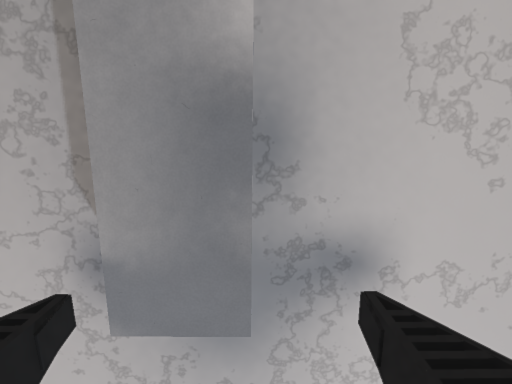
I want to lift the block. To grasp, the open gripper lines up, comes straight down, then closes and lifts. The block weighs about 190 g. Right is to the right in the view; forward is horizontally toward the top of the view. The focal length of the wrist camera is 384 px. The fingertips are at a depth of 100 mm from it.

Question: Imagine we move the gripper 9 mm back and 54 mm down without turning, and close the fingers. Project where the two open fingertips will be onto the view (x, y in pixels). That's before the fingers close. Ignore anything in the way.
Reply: [138, 252] and [322, 250]

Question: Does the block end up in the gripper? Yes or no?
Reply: No
